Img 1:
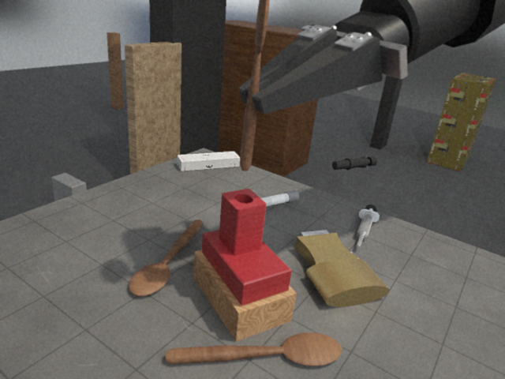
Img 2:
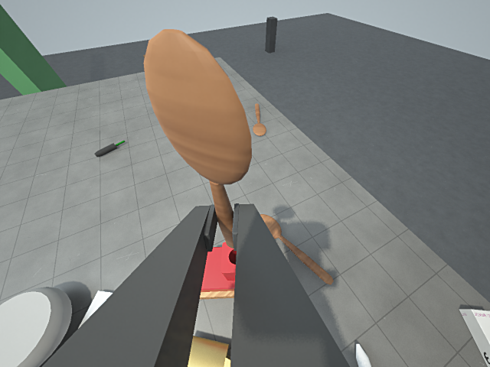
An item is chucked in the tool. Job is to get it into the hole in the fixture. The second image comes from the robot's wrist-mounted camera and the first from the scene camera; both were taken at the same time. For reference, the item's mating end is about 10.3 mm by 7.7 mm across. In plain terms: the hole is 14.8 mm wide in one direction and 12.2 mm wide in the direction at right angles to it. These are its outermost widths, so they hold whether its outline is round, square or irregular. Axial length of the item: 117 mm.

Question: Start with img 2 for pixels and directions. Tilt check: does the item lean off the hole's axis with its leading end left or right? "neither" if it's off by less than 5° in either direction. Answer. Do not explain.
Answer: neither
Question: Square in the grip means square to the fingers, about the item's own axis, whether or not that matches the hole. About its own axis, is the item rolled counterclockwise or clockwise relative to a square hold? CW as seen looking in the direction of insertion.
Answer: clockwise
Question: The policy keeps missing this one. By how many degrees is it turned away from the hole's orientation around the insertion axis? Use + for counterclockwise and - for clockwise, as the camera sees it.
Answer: -26°
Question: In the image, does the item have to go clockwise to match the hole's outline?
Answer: No.
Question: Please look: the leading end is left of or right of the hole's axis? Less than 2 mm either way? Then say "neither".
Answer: neither
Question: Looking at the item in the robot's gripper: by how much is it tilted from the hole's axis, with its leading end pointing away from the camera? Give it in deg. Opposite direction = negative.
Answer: 1
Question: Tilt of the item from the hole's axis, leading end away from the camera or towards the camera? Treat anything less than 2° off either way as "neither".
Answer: neither
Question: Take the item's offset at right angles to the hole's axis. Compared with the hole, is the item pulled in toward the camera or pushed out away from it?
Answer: Pushed out
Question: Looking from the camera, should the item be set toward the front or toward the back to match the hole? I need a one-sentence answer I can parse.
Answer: It should be set toward the front.
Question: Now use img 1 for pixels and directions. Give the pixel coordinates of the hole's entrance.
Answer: (243, 198)
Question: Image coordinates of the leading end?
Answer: (244, 169)
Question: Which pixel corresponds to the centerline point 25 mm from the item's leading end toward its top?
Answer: (248, 134)
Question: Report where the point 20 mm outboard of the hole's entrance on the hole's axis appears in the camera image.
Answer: (246, 173)
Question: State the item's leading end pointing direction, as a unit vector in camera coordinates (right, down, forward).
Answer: [-0.12, 0.89, 0.43]
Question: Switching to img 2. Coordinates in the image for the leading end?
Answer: (233, 244)
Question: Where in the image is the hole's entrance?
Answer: (237, 256)
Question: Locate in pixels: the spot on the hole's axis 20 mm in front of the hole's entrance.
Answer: (236, 248)
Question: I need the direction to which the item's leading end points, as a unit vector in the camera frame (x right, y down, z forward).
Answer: [0.01, 0.57, 0.82]
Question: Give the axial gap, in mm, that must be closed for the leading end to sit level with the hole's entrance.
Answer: 23.7 mm
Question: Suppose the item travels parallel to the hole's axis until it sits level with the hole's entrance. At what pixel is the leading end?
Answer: (236, 253)
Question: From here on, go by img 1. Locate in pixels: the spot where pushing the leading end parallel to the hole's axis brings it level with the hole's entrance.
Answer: (241, 199)
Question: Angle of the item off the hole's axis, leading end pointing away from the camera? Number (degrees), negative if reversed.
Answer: -1
